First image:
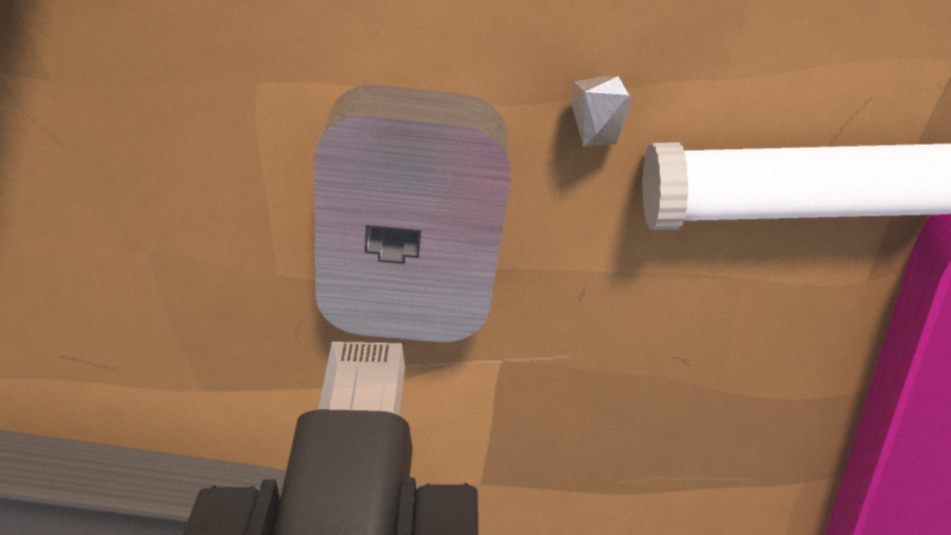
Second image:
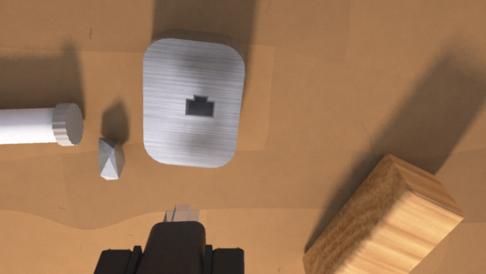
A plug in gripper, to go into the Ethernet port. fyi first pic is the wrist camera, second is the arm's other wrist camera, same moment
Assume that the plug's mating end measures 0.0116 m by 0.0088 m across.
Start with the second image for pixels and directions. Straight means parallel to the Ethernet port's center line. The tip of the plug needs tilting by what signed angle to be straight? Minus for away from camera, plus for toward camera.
+12°

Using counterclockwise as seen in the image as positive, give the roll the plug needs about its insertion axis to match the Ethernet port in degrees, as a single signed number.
-7

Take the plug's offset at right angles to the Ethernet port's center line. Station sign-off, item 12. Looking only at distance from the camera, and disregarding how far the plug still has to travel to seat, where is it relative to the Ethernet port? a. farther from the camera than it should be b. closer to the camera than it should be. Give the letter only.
a

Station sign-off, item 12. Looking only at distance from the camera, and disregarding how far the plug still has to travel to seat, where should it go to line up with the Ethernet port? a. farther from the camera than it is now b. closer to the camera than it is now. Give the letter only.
b
